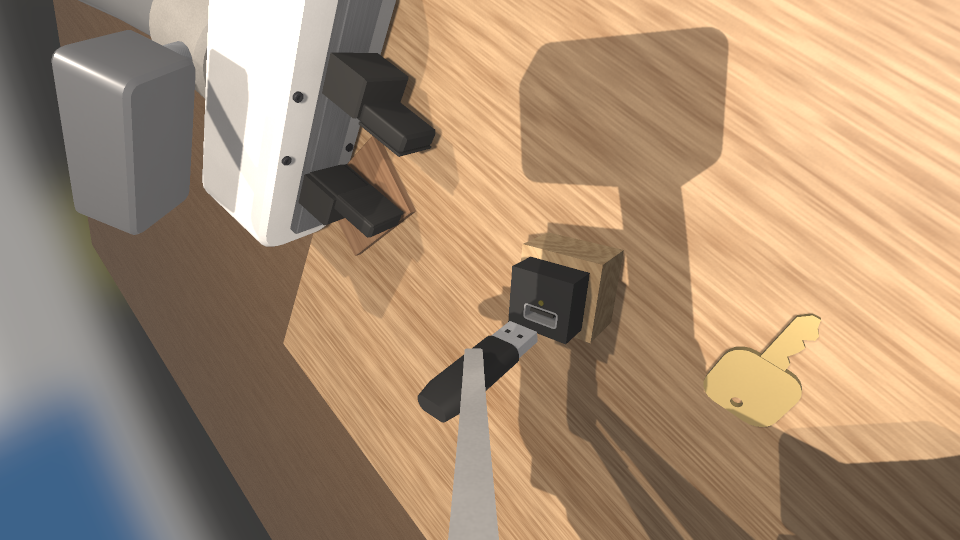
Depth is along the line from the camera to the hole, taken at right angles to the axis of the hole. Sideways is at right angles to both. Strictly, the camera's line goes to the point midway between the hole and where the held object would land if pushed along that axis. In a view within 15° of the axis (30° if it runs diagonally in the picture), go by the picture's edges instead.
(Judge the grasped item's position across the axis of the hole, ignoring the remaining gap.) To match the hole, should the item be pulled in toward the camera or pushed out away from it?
Pulled in
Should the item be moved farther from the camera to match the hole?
No
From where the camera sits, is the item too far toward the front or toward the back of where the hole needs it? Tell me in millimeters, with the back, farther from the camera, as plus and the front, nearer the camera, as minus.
+2 mm
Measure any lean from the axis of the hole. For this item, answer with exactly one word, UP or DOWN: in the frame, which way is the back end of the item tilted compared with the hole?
DOWN
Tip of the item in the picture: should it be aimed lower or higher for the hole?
lower
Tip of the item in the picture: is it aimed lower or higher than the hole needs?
higher
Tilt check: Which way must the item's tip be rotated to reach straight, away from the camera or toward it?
The tip must be rotated 8.5° away from the camera.
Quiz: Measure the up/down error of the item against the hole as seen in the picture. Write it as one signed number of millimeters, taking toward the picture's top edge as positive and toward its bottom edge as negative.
-1 mm
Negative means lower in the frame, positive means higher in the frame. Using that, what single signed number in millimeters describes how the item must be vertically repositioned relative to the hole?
+1 mm
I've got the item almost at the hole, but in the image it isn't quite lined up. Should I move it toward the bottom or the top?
top
